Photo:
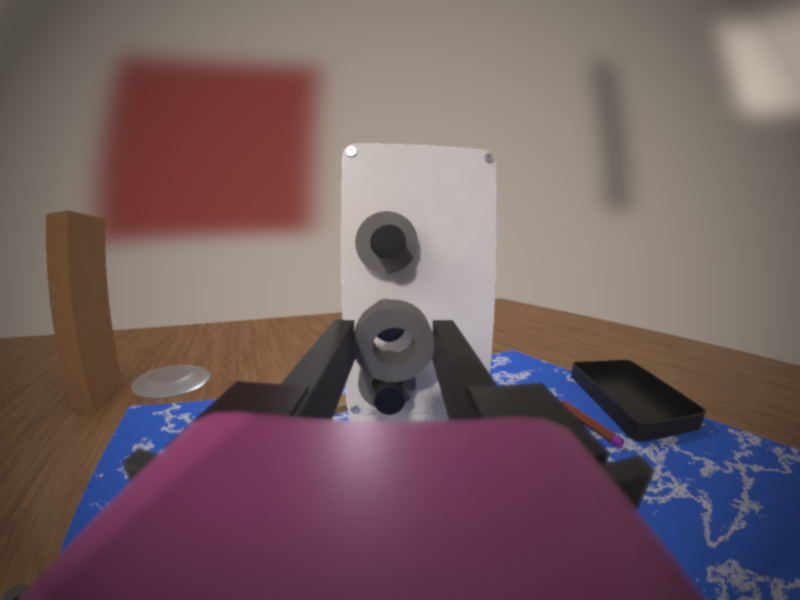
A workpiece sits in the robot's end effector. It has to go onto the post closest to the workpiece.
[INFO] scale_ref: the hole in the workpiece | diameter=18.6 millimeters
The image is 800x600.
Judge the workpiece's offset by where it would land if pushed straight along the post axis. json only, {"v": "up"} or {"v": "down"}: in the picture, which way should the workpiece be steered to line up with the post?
{"v": "up"}
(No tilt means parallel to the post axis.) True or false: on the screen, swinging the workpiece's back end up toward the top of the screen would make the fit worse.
False
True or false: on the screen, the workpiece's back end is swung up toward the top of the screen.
False
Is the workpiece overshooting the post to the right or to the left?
right
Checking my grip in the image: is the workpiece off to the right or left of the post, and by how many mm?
Right, 0.9 mm
